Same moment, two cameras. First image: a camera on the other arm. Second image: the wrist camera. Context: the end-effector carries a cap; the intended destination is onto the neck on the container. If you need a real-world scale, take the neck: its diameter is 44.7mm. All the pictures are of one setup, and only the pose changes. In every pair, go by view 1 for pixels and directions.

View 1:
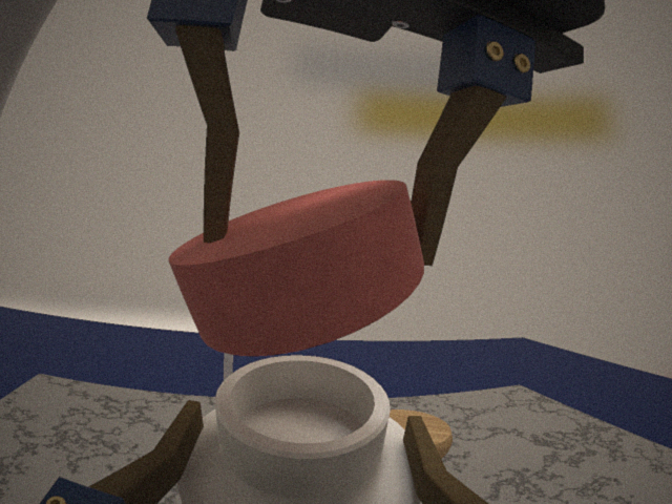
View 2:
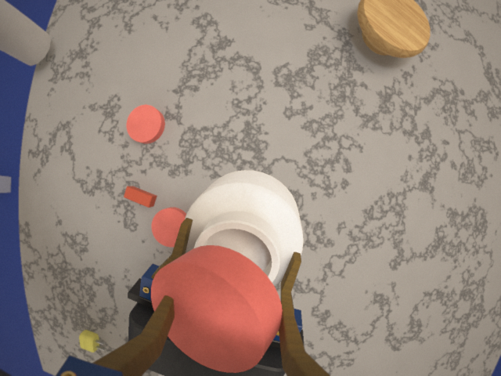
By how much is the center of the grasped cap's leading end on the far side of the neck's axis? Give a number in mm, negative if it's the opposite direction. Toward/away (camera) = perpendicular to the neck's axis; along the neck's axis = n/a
-2
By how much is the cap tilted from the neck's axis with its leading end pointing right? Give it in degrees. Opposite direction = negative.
20
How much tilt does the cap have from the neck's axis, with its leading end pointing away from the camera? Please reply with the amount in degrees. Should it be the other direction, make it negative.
3
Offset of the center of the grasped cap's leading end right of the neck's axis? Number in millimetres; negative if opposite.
0
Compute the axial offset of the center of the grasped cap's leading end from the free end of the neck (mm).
30 mm

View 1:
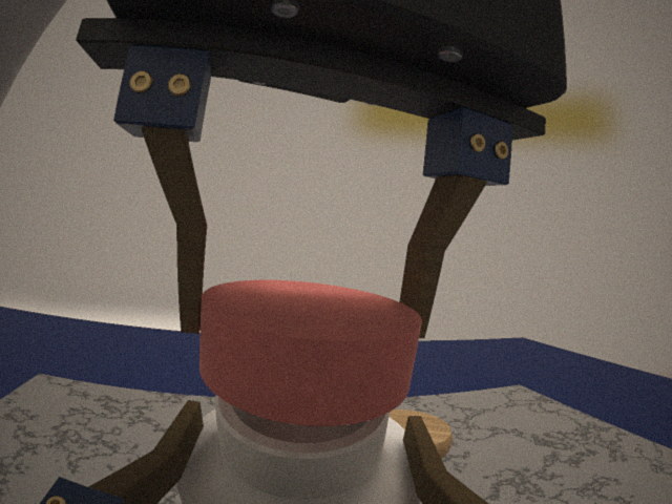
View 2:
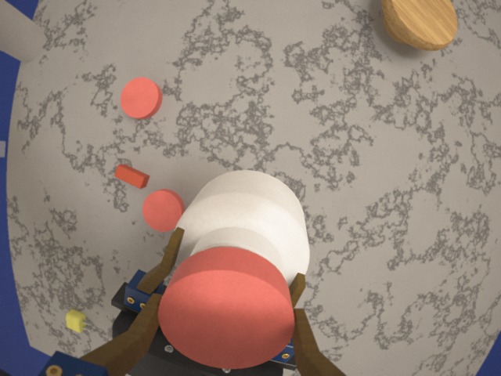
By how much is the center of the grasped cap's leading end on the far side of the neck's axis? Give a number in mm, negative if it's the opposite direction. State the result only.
-1
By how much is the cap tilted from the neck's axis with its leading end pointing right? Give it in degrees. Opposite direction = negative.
-3
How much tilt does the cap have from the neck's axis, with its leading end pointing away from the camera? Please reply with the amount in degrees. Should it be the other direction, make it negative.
-7
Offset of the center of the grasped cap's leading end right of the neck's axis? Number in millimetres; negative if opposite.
0
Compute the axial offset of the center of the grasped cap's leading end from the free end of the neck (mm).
8 mm

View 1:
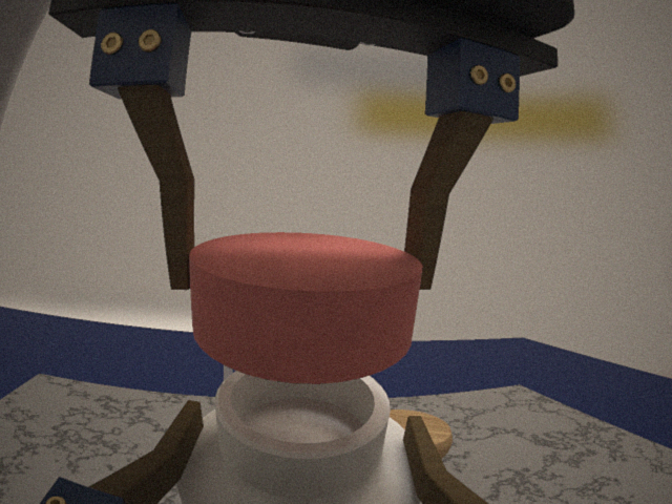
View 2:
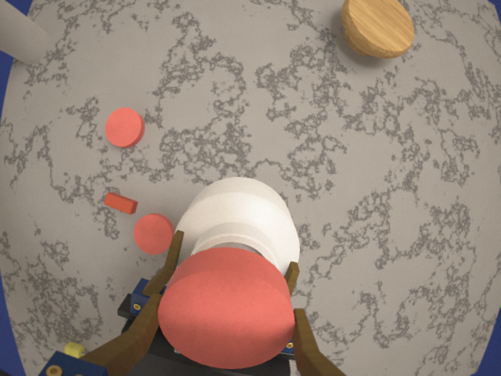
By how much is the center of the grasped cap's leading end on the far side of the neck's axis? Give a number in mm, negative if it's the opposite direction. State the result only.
0
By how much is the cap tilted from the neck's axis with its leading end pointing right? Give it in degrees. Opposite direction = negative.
0
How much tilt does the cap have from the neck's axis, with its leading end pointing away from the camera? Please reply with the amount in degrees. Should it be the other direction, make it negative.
0
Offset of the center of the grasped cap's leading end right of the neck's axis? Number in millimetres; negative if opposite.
-1
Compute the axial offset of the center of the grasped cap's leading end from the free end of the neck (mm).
20 mm

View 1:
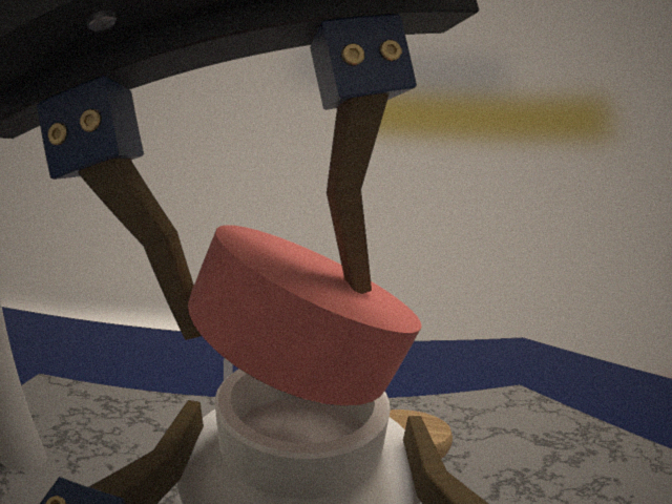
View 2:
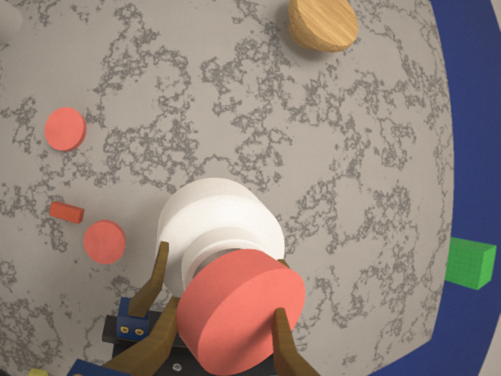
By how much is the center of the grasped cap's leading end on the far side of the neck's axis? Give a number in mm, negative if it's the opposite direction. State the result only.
1
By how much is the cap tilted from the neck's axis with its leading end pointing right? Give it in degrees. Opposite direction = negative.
-22
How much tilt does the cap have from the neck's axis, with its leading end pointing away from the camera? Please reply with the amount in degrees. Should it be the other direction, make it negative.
-3
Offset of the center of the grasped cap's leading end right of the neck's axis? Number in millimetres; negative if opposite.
-3
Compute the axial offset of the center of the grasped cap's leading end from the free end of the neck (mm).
16 mm

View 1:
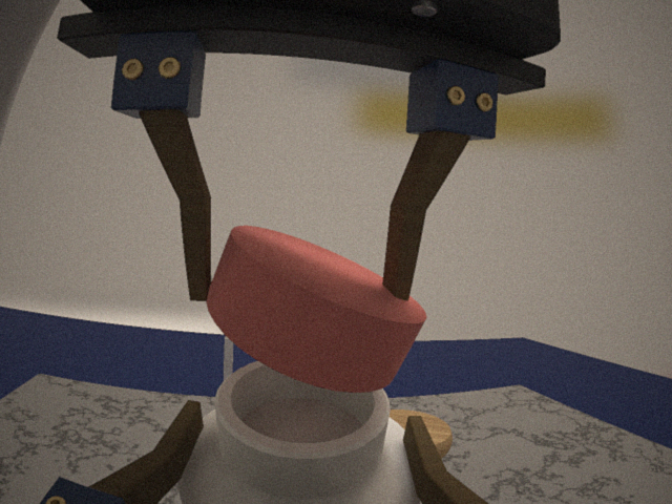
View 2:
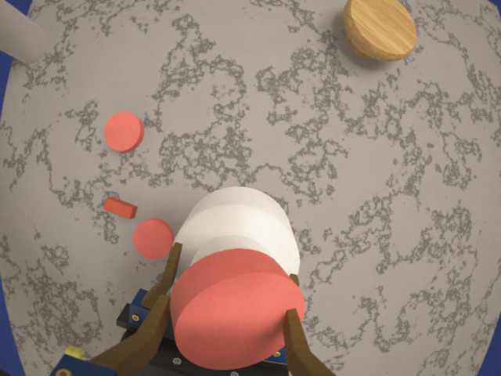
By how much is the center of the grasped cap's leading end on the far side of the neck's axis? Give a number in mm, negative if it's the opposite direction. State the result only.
6
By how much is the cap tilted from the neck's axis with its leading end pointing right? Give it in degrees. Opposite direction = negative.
-20
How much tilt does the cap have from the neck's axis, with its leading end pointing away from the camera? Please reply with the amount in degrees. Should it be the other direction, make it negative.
-2
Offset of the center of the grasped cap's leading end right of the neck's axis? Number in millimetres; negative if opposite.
-1
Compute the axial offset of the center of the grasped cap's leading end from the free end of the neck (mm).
16 mm

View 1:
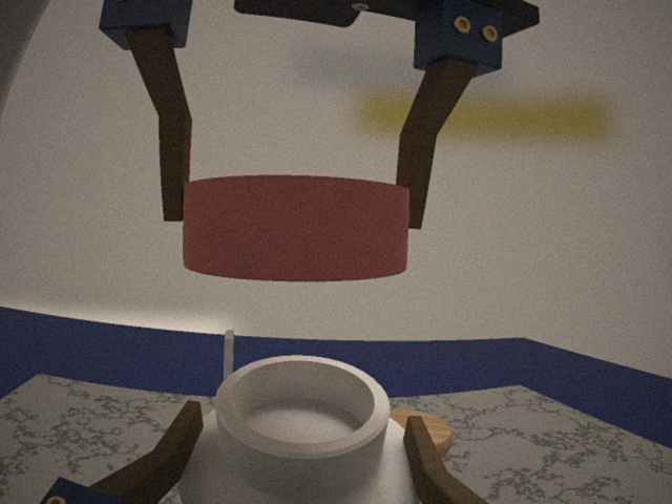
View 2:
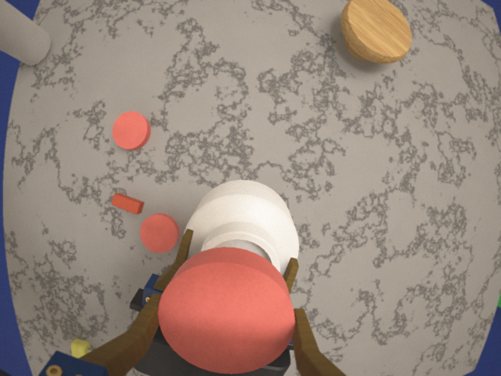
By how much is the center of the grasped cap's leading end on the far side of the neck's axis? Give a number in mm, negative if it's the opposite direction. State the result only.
3
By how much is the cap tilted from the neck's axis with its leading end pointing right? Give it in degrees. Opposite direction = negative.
2
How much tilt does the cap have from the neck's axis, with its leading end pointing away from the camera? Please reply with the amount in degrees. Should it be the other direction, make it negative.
-8
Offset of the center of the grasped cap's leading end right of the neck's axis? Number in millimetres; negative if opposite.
-3
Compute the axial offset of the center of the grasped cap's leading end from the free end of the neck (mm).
34 mm
